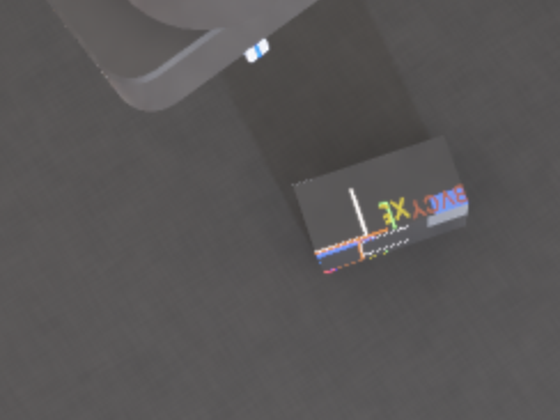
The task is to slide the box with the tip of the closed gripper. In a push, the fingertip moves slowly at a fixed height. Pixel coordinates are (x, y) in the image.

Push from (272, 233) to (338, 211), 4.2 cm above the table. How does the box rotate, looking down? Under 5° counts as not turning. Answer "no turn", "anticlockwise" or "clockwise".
no turn
